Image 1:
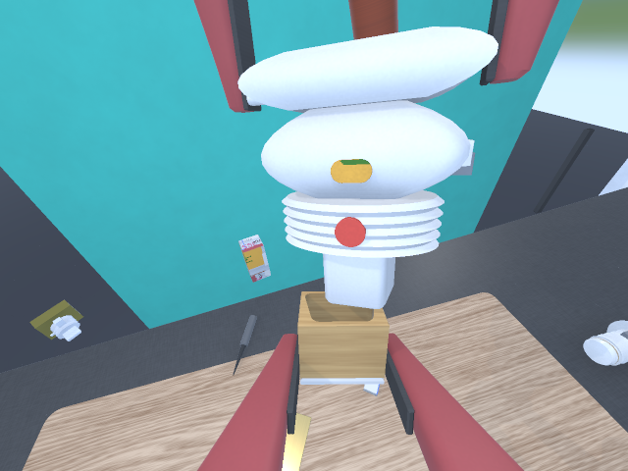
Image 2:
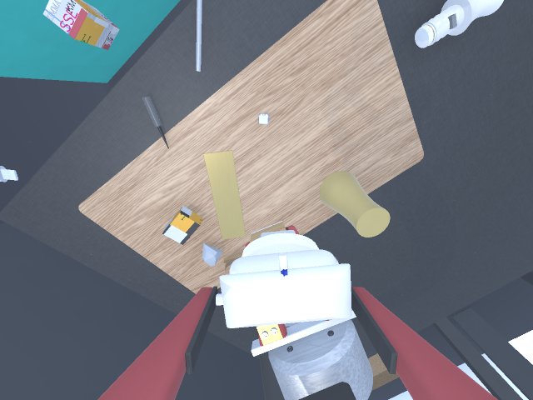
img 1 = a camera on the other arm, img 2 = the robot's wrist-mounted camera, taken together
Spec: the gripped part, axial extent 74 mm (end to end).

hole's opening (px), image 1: (340, 305)
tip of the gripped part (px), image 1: (356, 292)
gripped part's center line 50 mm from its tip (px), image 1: (356, 147)
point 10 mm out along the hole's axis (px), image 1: (341, 281)
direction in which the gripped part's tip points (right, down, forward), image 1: [0.06, 0.93, 0.37]
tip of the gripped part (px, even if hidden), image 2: (278, 241)
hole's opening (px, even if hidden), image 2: (272, 246)
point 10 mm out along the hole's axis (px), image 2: (273, 251)
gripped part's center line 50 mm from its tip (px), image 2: (283, 275)
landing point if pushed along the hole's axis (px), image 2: (278, 239)
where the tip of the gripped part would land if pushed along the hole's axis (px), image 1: (356, 300)

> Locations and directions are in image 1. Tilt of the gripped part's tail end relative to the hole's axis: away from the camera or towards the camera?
towards

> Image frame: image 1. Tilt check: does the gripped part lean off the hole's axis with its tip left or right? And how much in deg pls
right, 2 degrees

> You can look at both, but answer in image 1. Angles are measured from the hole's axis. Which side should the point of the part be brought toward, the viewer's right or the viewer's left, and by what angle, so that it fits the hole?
The viewer's left, 2°

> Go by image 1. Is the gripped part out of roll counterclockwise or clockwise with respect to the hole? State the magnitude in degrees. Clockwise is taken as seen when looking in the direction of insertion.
clockwise, 16 degrees

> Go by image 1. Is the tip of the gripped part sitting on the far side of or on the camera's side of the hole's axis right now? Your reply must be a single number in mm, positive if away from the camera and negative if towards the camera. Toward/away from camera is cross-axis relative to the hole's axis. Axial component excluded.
4

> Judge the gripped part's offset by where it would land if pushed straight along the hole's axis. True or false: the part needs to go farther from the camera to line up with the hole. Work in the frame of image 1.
False
